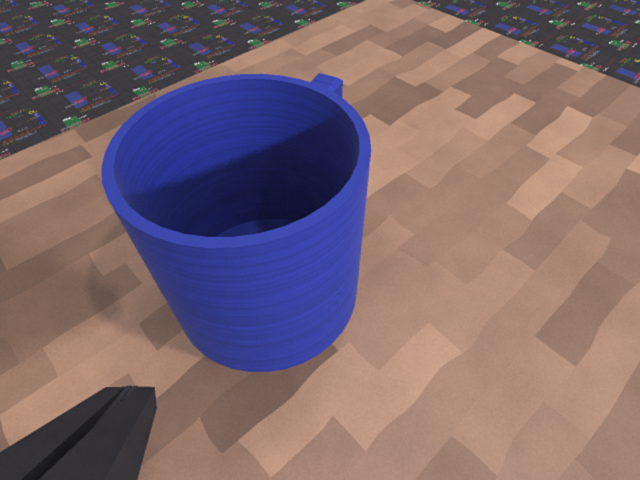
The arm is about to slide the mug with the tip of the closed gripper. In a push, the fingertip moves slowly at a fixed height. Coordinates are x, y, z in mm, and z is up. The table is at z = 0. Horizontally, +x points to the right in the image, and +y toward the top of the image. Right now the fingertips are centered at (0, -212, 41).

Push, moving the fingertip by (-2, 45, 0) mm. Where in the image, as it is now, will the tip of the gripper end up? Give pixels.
(164, 268)

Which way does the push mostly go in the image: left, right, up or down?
up

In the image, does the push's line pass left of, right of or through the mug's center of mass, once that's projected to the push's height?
Left of it

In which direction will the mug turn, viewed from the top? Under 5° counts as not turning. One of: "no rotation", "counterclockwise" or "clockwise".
clockwise
